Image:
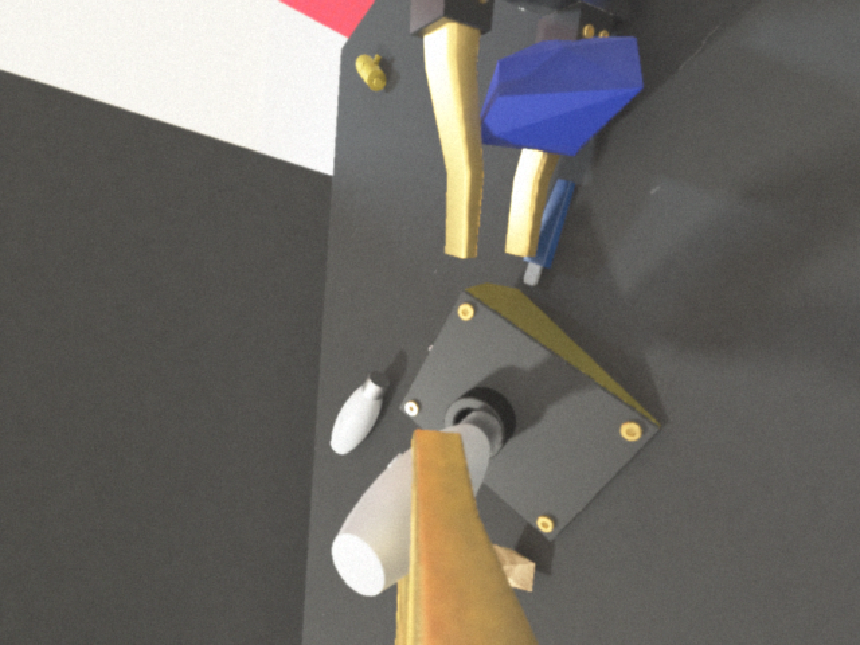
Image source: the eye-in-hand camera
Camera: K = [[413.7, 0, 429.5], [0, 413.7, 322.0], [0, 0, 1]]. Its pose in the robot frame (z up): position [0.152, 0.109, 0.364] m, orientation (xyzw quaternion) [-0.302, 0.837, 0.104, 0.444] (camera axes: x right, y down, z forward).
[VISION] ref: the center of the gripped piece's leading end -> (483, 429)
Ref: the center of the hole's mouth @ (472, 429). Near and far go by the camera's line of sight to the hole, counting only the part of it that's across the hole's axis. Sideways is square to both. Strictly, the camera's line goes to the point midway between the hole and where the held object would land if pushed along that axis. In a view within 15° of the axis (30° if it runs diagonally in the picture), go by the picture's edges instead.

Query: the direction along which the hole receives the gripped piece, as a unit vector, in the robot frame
[0.47, 0.00, -0.88]
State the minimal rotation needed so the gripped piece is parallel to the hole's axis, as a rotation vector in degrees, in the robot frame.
[0, 1, 0]
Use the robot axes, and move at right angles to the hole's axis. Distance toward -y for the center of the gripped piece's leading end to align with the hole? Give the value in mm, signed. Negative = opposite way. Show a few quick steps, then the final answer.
Move toward the bottom of the picture ≈ -2.6 mm, along [-0.87, 0.15, -0.46]
Move away from the viewer ≈ 3.7 mm, along [0.13, 0.99, 0.07]
y: -2.6 × 0.15 + 3.7 × 0.99 = 3.3 mm
=> -3.3
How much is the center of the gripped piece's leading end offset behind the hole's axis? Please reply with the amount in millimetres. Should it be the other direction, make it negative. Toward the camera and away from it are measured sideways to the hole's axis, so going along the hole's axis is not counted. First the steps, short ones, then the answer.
Tip at (483, 429), hole at (472, 429)
Gap along the axis ≈ 0.5 mm
Pushed straight in, it lands at (484, 429)
Its miss has a component of 8.5 px toward the viewer
Scale that way ≈ 2.32 px/mm
Offset = 8.5 / 2.32 = 3.7 mm
=> -3.7
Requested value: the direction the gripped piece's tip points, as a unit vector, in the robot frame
[0.48, 0.01, -0.88]
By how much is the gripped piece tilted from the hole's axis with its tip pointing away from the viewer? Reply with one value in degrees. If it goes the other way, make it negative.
0
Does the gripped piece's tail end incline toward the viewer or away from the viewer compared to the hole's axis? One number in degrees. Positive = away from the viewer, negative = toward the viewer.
0
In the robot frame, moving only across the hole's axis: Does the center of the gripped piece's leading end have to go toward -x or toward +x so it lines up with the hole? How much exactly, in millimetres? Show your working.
Move toward the bottom of the picture ≈ -2.6 mm, along [-0.87, 0.15, -0.46]
Move away from the viewer ≈ 3.7 mm, along [0.13, 0.99, 0.07]
x: -2.6 × -0.87 + 3.7 × 0.13 = 2.7 mm
=> +x, 2.7 mm
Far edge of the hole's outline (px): (460, 441)
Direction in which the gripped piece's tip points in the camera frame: [0.50, -0.20, 0.84]
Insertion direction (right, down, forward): [0.51, -0.20, 0.84]
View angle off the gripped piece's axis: 35°
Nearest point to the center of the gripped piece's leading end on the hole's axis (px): (472, 430)
